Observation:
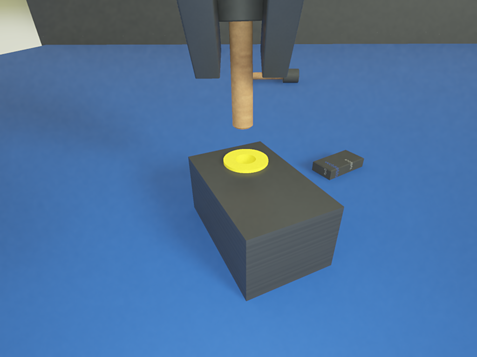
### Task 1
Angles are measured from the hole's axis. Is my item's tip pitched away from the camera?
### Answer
No.

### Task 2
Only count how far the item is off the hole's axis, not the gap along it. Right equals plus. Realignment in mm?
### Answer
1.4 mm
